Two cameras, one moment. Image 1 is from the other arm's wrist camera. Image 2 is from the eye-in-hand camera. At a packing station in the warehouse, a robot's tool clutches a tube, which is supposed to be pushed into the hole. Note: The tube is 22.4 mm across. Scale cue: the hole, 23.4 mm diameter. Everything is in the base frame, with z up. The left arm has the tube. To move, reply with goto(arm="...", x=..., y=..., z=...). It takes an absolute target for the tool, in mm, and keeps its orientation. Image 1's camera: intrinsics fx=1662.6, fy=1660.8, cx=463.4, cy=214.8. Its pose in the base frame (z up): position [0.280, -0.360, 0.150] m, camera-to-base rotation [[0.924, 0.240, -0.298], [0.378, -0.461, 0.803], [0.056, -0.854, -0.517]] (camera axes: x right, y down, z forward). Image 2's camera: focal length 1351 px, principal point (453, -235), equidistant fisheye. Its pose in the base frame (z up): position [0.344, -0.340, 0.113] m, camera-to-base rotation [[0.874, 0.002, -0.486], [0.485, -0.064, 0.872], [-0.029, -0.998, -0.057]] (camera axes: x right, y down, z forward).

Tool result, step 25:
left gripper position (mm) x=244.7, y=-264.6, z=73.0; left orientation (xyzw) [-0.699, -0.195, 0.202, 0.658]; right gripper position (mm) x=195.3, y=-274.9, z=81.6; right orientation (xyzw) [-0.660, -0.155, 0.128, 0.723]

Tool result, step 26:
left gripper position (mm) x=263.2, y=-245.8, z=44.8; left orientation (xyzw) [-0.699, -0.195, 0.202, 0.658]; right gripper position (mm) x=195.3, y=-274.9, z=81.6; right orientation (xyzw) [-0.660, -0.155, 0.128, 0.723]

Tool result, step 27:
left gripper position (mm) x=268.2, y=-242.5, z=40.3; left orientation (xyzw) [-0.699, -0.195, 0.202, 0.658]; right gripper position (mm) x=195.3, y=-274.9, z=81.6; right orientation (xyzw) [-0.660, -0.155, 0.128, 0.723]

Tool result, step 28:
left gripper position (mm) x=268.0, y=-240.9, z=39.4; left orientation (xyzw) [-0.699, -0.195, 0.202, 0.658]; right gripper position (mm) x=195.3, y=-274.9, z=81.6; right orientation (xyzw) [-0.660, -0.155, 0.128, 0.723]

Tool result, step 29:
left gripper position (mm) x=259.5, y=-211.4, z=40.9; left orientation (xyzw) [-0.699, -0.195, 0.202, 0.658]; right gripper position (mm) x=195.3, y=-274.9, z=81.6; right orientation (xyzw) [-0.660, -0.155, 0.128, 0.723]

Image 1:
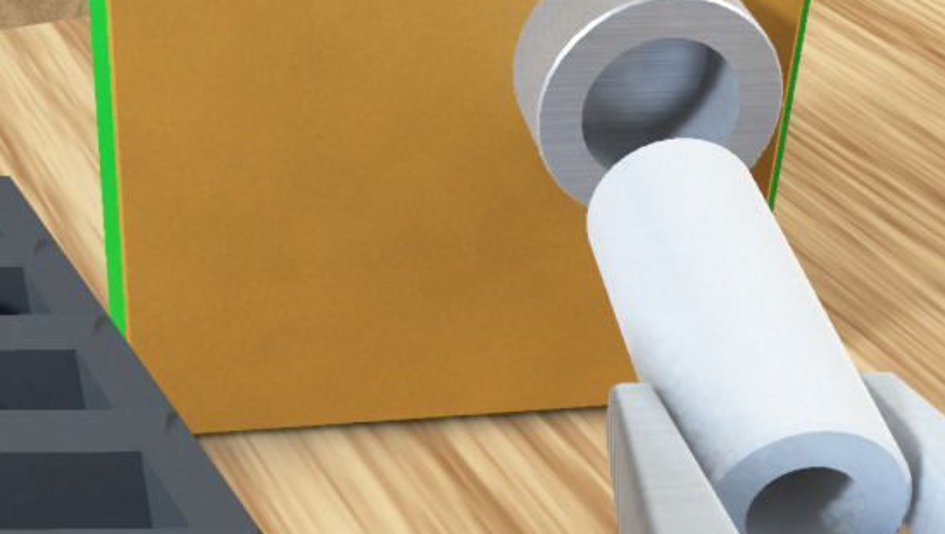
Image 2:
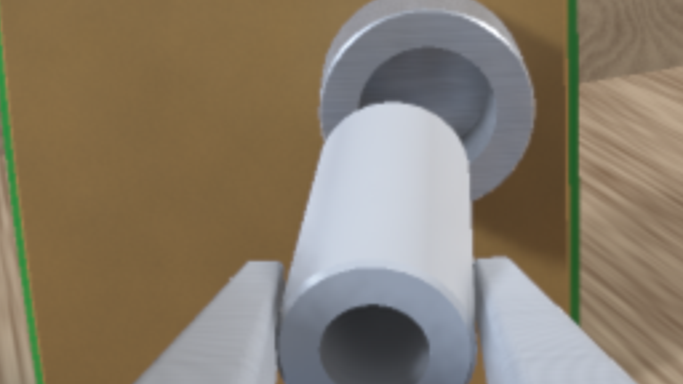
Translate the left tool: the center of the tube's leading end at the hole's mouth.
goto(arm="left", x=250.3, y=-185.4, z=41.4)
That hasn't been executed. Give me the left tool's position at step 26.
x=263.2, y=-245.8, z=44.8
